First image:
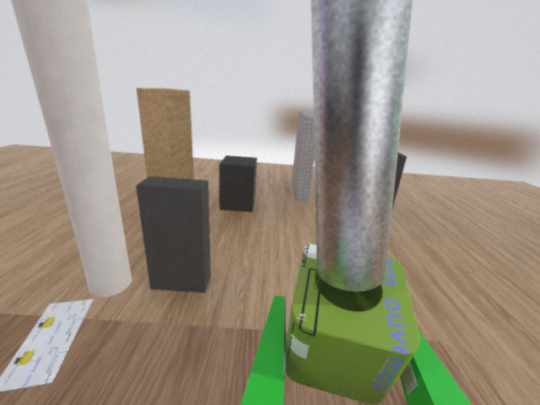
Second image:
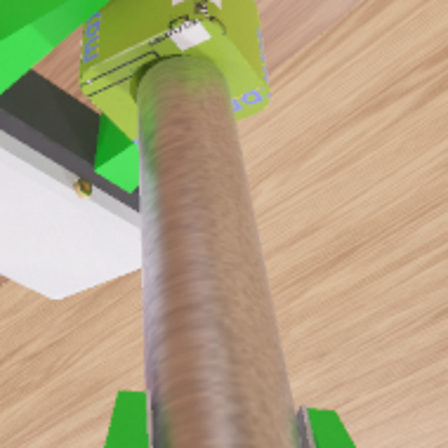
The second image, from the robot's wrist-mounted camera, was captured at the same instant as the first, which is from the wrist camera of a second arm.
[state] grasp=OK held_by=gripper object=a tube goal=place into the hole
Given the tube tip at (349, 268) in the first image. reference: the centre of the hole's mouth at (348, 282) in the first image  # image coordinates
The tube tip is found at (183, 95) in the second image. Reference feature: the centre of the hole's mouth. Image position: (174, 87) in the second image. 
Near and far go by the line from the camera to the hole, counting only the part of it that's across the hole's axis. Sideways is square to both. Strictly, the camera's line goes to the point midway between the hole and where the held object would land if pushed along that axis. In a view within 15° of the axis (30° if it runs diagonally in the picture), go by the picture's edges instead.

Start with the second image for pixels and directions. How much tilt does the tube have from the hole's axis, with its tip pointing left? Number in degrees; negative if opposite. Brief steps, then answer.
Tip at (183, 95)
50 mm back along its center line: (209, 329)
If it were straight, that would be at (194, 376)
The difference has a component of 15.3 px right
At about 8.08 px/mm, that's 15.3 / 8.08 = 1.9 mm
Its tail end leans asin(1.9 / 50) = 2° that way, so its tip points left
Answer: +2
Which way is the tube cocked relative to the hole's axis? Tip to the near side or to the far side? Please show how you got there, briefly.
If it were straight, the tube would be seen about 47° from end-on
It's seen about 34° from end-on
Its tail end leans 47 - 34 = 13° to the near side, so its tip points to the far side
Answer: far side
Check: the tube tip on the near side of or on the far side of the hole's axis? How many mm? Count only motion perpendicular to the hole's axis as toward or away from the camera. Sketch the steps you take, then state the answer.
The second image: tip at (183, 95), hole at (174, 87)
The first image: tip at (349, 268), hole at (348, 282)
Let g be the gap along the axis, d the offset away from the second image's camera, and s the offset to the right in the second image
s ≈ 1.4 mm
In the second image it looks 1.4 mm out along the axis: 0.73 g + 0.69 d = 1.4
In the first image it looks -0.5 mm across the axis (right is positive): 0.96 d + 0.29 s = -0.5
Solving: g = 2.8 mm, d = -0.9 mm
Answer: 0.9 mm to the near side
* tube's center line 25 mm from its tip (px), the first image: (353, 168)
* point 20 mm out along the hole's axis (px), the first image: (369, 215)
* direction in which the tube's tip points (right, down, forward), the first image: [0.08, 0.92, 0.38]
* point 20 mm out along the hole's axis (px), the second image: (177, 178)
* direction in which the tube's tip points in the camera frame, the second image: [0.05, -0.61, 0.79]
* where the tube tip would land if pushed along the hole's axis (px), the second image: (182, 83)
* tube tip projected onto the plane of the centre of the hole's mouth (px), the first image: (347, 276)
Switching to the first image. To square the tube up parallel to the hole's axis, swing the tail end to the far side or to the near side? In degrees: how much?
6° to the near side
